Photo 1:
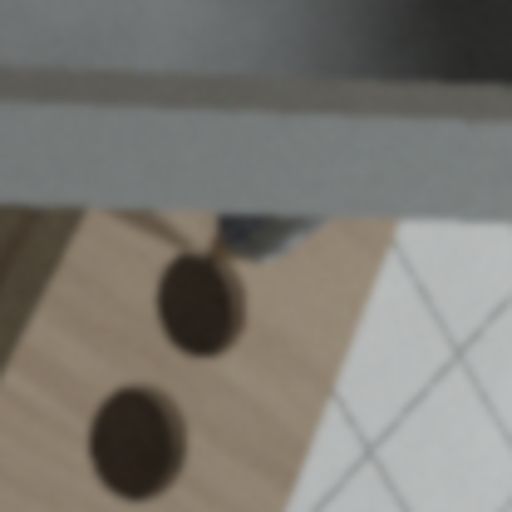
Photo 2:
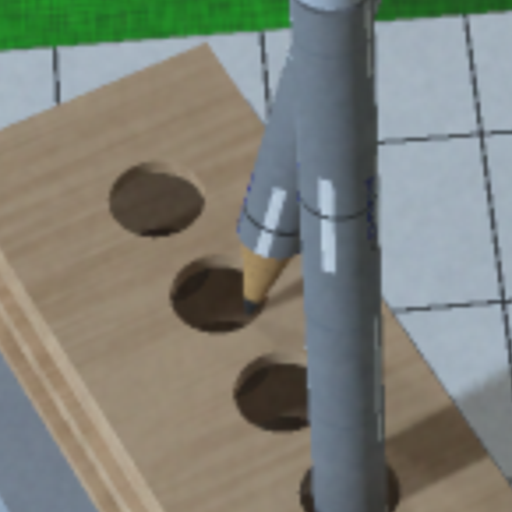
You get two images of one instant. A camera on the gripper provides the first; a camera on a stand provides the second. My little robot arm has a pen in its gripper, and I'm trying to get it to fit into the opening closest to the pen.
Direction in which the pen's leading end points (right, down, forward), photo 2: [-0.28, 0.74, 0.61]
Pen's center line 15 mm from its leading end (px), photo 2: [272, 232]
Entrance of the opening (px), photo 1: [202, 303]
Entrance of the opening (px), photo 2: [219, 293]
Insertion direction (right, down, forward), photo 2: [-0.06, 0.63, 0.78]
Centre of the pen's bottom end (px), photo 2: [248, 313]
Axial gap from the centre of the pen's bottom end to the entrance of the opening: 0.3 mm
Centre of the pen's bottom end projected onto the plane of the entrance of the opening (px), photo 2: [248, 315]
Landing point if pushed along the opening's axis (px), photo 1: [208, 259]
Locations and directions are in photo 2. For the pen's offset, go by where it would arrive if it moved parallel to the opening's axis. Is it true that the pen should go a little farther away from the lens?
Yes
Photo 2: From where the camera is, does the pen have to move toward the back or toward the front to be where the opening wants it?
back
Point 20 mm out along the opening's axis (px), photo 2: [212, 202]
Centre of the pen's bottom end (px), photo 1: [210, 259]
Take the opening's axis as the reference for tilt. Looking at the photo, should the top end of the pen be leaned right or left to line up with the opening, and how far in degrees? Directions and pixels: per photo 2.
Left, 15°
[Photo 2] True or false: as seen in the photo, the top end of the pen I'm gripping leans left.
False
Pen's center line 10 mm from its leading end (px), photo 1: [241, 234]
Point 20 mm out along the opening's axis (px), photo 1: [313, 276]
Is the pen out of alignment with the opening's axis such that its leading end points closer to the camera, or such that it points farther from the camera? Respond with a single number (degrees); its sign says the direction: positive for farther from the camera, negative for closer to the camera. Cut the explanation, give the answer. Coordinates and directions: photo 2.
-10
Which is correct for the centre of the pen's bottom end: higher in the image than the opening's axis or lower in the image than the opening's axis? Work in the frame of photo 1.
Higher
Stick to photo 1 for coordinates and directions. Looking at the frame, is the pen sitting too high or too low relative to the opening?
Too high
